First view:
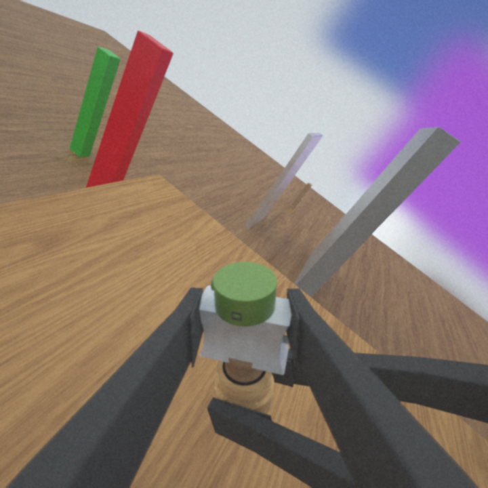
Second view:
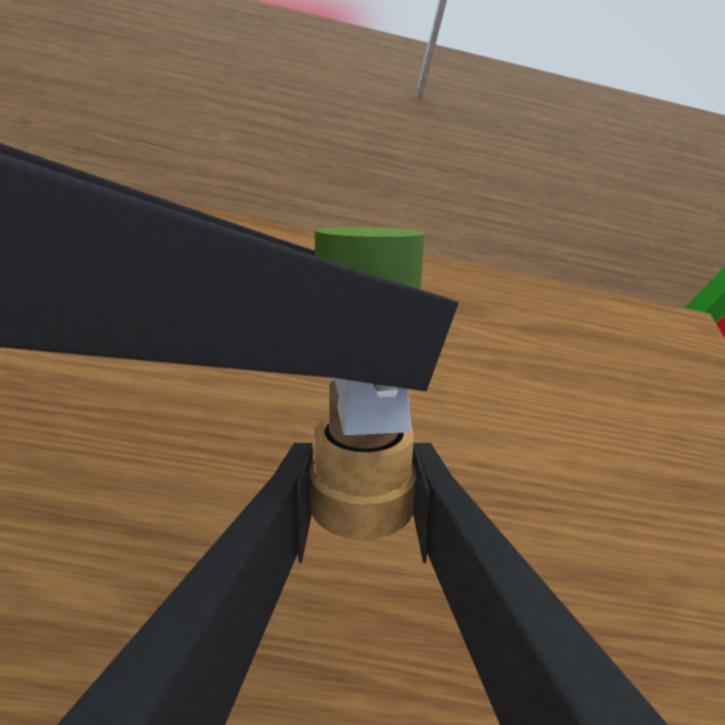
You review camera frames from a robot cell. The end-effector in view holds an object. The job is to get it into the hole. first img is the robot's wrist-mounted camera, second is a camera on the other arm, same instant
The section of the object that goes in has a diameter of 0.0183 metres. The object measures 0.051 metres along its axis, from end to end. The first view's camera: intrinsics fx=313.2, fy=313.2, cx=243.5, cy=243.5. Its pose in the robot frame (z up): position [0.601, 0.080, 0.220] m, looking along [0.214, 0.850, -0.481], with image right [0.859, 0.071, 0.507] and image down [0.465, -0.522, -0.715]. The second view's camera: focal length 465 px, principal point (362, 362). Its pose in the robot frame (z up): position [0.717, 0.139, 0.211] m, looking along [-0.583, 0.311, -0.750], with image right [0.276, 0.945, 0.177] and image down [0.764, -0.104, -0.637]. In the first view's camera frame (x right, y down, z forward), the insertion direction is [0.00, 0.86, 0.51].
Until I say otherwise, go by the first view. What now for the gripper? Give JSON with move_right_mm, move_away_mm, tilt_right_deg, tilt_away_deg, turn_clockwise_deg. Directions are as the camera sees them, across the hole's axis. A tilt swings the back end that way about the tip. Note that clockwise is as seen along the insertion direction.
{"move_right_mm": 0.0, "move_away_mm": 0.0, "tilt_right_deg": 0, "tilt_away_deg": 0, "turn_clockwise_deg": 0}
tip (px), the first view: (244, 365)
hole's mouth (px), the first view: (244, 365)
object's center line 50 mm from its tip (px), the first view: (245, 281)
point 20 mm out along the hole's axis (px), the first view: (244, 335)
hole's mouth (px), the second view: (364, 431)
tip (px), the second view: (364, 430)
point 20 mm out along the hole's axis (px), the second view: (366, 360)
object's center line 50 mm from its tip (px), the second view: (369, 234)
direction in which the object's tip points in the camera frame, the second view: [-0.02, 0.94, 0.35]
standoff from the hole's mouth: 0.02 cm
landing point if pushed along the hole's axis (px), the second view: (364, 431)
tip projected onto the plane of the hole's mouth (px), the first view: (244, 365)
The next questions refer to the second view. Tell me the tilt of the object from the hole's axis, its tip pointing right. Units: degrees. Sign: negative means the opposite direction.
0
